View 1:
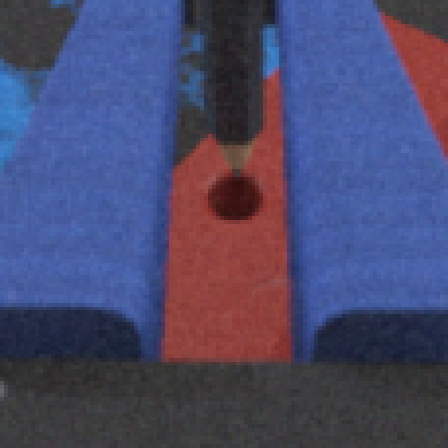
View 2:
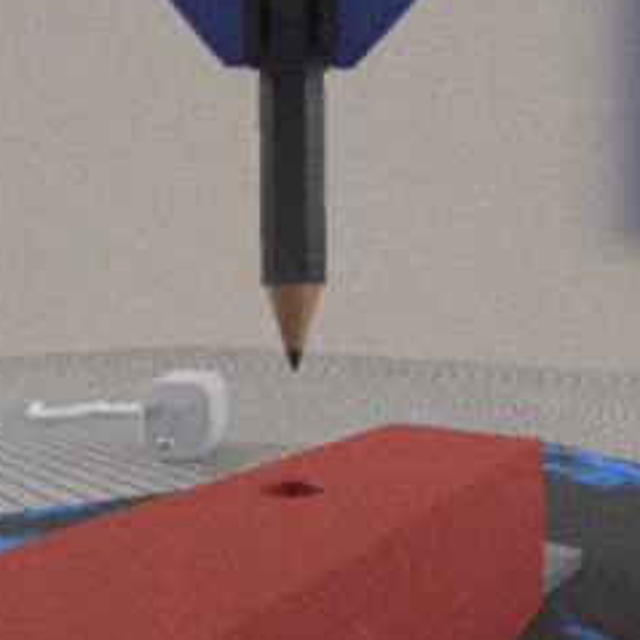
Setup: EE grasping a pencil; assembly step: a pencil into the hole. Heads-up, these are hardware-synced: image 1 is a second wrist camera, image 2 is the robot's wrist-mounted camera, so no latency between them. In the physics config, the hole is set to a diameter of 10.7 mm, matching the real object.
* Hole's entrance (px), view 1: (235, 194)
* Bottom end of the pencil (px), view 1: (236, 174)
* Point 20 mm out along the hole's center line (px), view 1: (233, 122)
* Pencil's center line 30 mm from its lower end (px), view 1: (233, 43)
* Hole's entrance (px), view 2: (291, 486)
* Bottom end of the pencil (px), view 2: (294, 370)
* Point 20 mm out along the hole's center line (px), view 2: (289, 361)
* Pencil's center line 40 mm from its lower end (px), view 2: (291, 88)
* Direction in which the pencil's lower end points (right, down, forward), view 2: [0.01, 1.00, 0.01]
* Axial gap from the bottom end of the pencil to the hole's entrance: 19.6 mm
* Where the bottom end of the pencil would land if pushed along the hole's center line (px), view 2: (296, 507)
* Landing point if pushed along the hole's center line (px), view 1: (238, 245)
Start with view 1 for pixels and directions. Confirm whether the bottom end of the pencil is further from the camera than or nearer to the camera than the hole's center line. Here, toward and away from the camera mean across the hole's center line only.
Nearer
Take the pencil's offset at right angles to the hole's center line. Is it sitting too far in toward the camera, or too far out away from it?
Too far in toward the camera
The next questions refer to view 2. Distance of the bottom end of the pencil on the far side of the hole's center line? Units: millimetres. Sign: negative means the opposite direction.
-10.9
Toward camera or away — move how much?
10.9 mm away from the camera.
